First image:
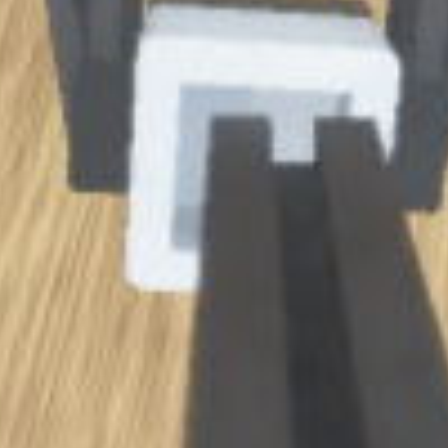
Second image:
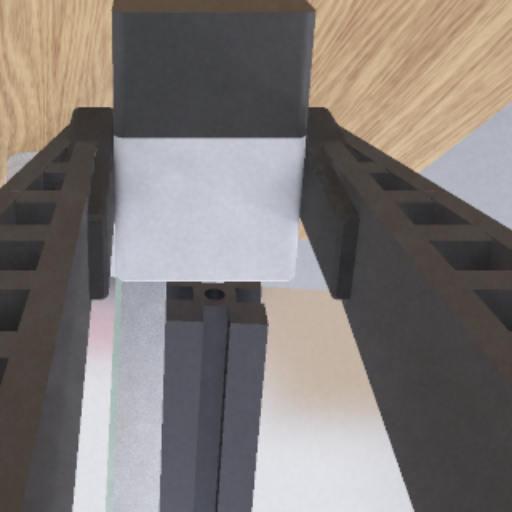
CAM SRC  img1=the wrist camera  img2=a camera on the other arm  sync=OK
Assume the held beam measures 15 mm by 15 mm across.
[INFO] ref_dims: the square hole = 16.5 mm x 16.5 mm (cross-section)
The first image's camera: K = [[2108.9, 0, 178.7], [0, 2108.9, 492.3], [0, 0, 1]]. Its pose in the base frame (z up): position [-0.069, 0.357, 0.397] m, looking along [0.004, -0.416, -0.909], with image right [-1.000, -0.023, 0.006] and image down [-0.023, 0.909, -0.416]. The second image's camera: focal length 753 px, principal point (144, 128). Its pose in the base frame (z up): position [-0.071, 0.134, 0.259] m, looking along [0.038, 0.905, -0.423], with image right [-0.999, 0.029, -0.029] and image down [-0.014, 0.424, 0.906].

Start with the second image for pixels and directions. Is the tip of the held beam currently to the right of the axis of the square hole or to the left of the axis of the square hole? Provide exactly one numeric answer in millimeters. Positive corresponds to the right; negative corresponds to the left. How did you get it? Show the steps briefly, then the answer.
Tip at (214, 294), square hole at (199, 239)
Gap along the axis ≈ 9.6 mm
Pushed straight in, it lands at (216, 239)
Its miss has a component of 16.9 px to the right
Scale that way ≈ 6.66 px/mm
Offset = 16.9 / 6.66 = 2.5 mm
Final answer: 2.5
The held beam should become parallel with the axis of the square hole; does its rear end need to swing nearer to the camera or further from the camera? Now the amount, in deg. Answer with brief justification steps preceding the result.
Tip at (214, 294)
30 mm back along its center line: (205, 447)
If it were straight, that would be at (208, 446)
The difference has a component of 0.3 px nearer to the camera
At about 4.39 px/mm, that's 0.3 / 4.39 = 0.1 mm
Its rear end leans asin(0.1 / 30) = 0° that way
Final answer: 0 deg
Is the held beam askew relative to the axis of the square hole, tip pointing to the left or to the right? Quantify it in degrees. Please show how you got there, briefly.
Tip at (214, 294)
30 mm back along its center line: (205, 447)
If it were straight, that would be at (208, 446)
The difference has a component of 3.1 px to the left
At about 5.95 px/mm, that's 3.1 / 5.95 = 0.5 mm
Its rear end leans asin(0.5 / 30) = 1° that way, so its tip points to the right
Final answer: right, 1 deg
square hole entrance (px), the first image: (260, 173)
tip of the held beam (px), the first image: (290, 197)
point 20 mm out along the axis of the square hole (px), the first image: (265, 222)
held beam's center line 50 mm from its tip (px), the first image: (304, 357)
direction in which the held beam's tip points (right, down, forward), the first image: [0.03, -0.35, 0.93]
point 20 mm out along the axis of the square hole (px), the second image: (196, 349)
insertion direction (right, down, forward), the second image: [0.00, -0.94, -0.35]
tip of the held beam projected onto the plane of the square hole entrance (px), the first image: (286, 174)
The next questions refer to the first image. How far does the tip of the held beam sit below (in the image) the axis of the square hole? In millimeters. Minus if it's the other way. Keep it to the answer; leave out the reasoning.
0.1
